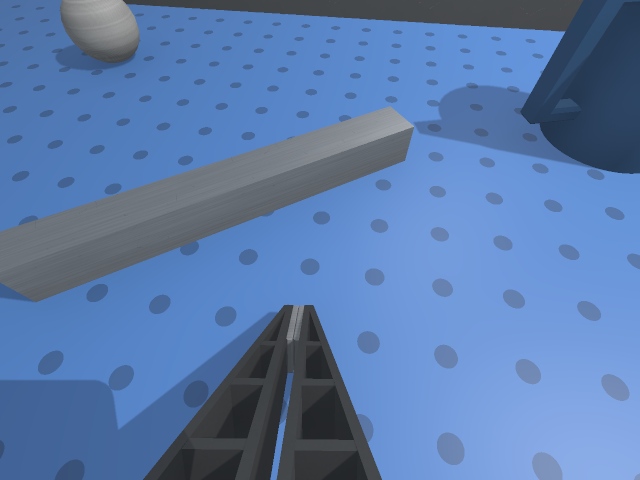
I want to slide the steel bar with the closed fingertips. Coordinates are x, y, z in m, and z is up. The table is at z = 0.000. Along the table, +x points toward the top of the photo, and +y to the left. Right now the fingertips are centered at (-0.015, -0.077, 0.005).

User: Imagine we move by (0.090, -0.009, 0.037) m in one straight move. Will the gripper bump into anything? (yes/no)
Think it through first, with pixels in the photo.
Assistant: Path of the gripper's tip: (299, 319) to (321, 111)
Height above the table: 0.005 m to 0.042 m
Nothing is in the way.
Answer: no

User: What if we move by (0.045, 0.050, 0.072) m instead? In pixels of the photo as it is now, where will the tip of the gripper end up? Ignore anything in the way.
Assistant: (125, 91)

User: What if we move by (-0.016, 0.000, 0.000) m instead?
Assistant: (297, 359)
